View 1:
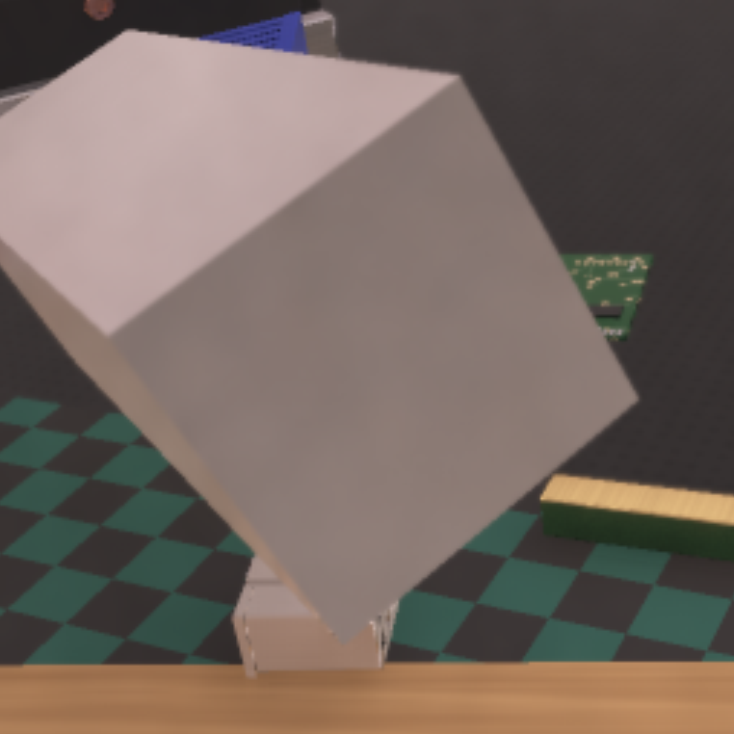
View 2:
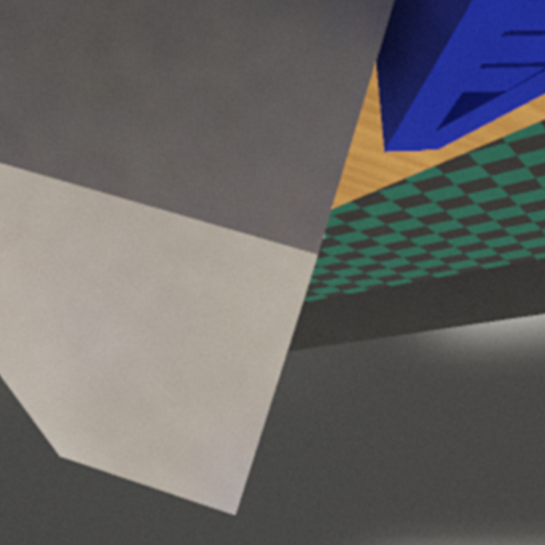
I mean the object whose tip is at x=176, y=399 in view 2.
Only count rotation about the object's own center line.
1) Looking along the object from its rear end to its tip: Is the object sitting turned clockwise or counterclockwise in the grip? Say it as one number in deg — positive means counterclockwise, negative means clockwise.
-20

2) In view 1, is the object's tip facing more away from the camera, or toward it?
toward

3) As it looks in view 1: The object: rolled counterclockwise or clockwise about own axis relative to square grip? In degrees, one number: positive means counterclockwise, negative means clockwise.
20
